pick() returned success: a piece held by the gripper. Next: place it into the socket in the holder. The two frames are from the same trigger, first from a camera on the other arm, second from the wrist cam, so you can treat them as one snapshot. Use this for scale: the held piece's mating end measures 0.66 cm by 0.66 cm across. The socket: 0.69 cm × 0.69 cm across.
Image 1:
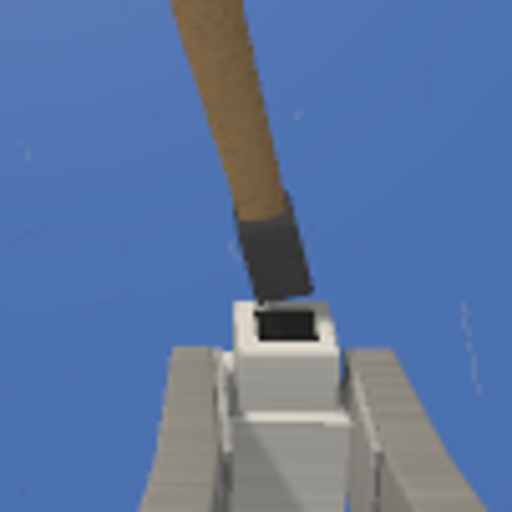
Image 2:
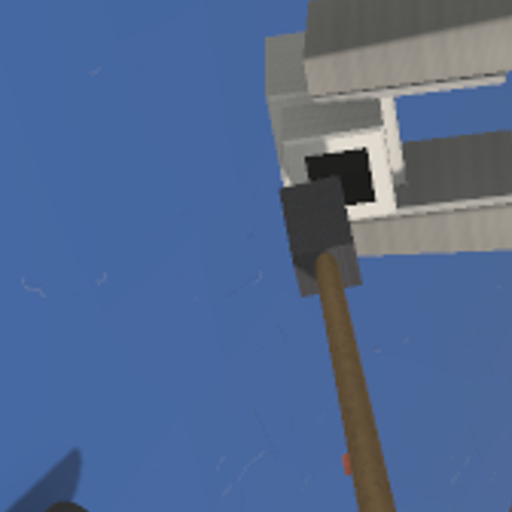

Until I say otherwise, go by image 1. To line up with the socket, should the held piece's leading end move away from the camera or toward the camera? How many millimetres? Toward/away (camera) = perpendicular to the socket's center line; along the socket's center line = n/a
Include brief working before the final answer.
Image 1: tip at [282, 284], socket at [285, 324]
Image 2: tip at [313, 202], socket at [340, 179]
Let g be the gap along the axis, d the offset away from image 1's camera, and s the offset to the right in image 1
s ≈ -0.6 mm
In image 1 it looks 4.6 mm out along the axis: 0.85 g + 0.53 d = 4.6
In image 2 it looks -3.1 mm across the axis (right is positive): -1.0 d + 0.03 s = -3.1
Solving: g = 3.5 mm, d = 3.1 mm
Final answer: toward, 3.1 mm
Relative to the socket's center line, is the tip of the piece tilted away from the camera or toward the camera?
away
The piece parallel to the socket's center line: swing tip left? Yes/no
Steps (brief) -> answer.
Tip at [282, 284]
30 mm back along its center line: [221, 57]
If it were straight, that would be at [295, 39]
The difference has a component of 72.1 px left
At about 9.55 px/mm, that's 72.1 / 9.55 = 7.5 mm
Its back end leans asin(7.5 / 30) = 14° that way, so its tip points right
Final answer: yes
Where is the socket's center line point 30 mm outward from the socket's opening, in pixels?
[298, 81]
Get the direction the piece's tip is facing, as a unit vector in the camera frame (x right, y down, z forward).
[0.27, 0.85, 0.46]
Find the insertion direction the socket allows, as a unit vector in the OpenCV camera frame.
[0.00, 0.91, 0.41]
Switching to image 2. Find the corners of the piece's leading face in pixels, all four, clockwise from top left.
[278, 187], [338, 174], [347, 216], [288, 229]
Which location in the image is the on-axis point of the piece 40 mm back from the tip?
[376, 507]
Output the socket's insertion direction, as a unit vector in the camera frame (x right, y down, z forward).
[-0.06, -0.54, 0.84]
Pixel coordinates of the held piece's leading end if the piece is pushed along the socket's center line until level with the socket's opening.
[312, 185]
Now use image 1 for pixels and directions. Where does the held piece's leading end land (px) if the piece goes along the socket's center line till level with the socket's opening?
[281, 310]
